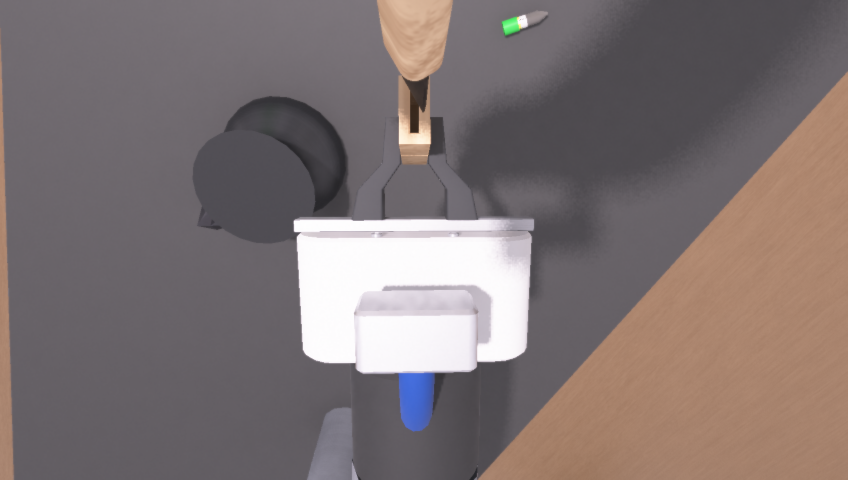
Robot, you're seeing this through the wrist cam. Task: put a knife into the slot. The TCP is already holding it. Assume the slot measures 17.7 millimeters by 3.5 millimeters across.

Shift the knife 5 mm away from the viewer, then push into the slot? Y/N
No. That move goes the wrong way. Roll the knife 30° clockwise, as seen from its tail end. Move the knife 5 mm toward the viewer. Then guide it straight in.

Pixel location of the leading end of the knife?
[413, 94]

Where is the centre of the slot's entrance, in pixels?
[414, 109]

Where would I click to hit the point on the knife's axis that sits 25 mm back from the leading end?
[413, 70]

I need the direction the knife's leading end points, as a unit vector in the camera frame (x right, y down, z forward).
[-0.02, -0.02, 1.00]

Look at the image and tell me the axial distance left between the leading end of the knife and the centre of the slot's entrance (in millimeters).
4 mm

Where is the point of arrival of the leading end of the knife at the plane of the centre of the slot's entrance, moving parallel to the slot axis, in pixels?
[413, 97]

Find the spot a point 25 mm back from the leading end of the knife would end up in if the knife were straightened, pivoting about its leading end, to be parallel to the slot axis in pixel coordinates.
[413, 70]

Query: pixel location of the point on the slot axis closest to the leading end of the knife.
[414, 106]
